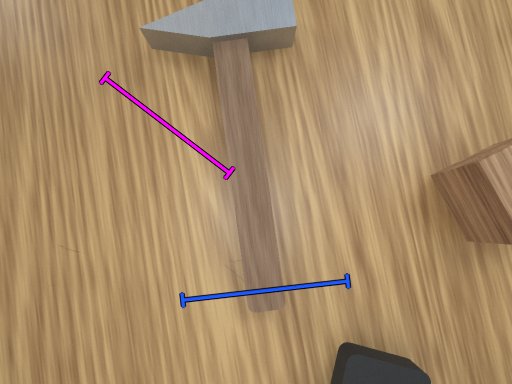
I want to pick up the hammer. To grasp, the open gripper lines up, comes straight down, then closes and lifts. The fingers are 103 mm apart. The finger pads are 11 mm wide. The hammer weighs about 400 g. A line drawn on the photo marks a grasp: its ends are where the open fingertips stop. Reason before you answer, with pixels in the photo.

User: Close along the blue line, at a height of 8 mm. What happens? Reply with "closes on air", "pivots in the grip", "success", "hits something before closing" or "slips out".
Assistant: Open fingertips: (182, 300) and (347, 281)
Way in: clear.
The fingers overlap it by 11 mm from their tips.
Width at the pads: 22 mm
Once gripped, the pads press on it head-on.
Weight: about 400 g
Center of mass: (234, 41), 161 mm horizontally from the middle of where it's gripped
That's more twist than the pads can resist.
Answer: pivots in the grip
